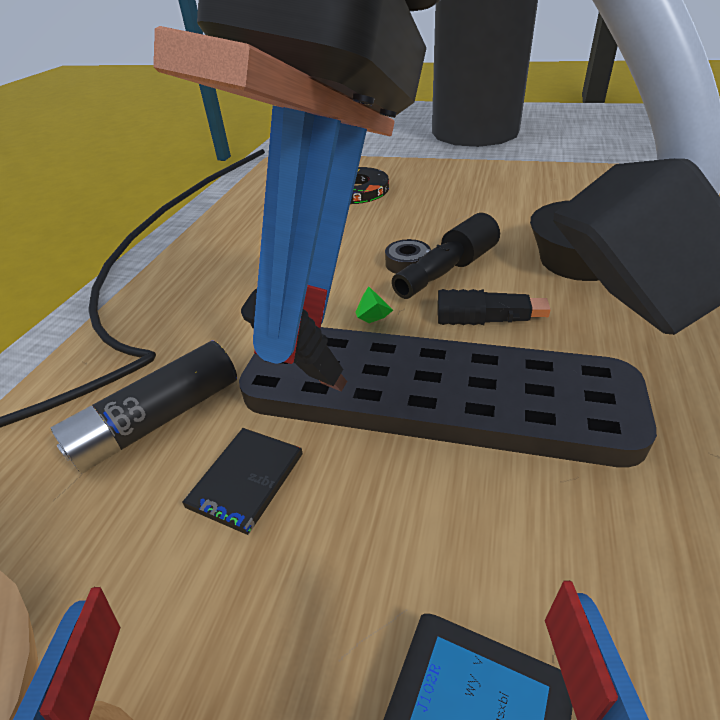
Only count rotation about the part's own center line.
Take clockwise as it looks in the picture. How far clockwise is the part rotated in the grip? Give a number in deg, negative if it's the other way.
31
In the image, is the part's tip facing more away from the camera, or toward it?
Away
